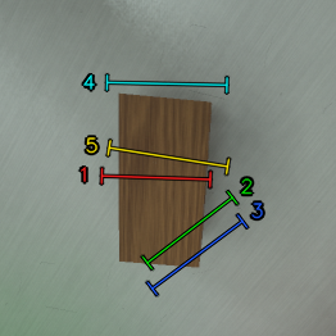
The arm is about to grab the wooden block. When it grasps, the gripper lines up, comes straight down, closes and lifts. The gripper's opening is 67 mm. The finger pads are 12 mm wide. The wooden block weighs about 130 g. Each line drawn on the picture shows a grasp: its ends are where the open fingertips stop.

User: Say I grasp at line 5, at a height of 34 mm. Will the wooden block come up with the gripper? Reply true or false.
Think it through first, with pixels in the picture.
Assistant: Open fingertips: (109, 147) and (227, 166)
Way in: clear.
The fingers overlap it by 21 mm from their tips.
Width at the pads: 45 mm
Once gripped, the pads press on it head-on.
Weight: about 130 g
Center of mass: (167, 179), 13 mm horizontally from the middle of where it's gripped
The pads can hold that.
Answer: true
